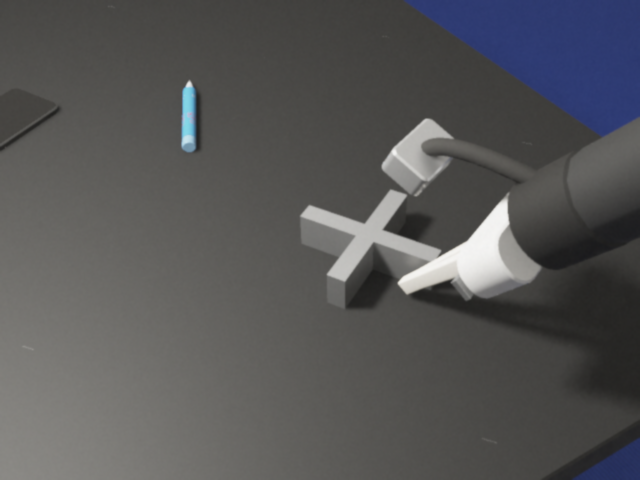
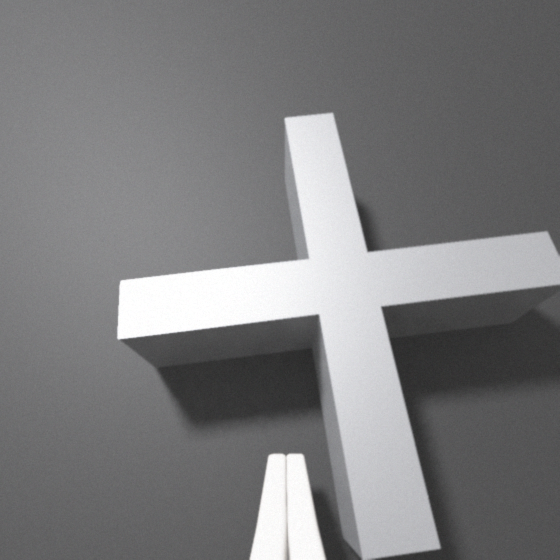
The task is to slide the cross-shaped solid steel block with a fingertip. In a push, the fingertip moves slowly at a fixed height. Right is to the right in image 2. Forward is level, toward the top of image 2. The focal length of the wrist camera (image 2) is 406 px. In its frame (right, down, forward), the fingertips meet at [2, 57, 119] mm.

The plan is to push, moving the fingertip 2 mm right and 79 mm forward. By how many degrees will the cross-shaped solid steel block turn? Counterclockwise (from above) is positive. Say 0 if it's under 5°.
-23

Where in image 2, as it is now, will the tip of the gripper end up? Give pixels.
[290, 240]

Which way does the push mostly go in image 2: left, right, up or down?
up

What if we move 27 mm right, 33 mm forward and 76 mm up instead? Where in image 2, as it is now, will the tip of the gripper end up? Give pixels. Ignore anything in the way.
[458, 246]

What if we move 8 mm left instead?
[259, 474]

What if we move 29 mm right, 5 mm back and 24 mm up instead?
[410, 497]
